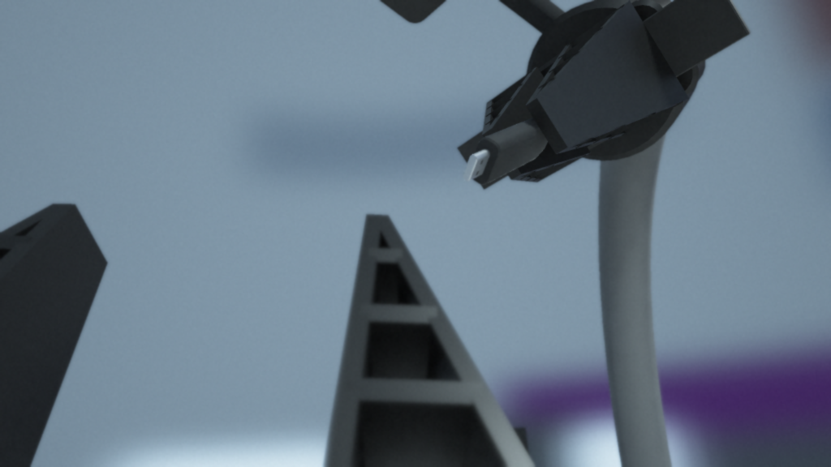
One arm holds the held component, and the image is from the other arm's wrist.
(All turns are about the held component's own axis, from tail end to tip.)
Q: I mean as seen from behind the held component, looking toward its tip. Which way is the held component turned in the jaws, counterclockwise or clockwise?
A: clockwise
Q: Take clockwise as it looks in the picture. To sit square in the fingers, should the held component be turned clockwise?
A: yes
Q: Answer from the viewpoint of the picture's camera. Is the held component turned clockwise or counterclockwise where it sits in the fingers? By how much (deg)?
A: 32° counterclockwise
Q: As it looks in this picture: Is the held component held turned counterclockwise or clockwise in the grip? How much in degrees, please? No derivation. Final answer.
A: 32° counterclockwise
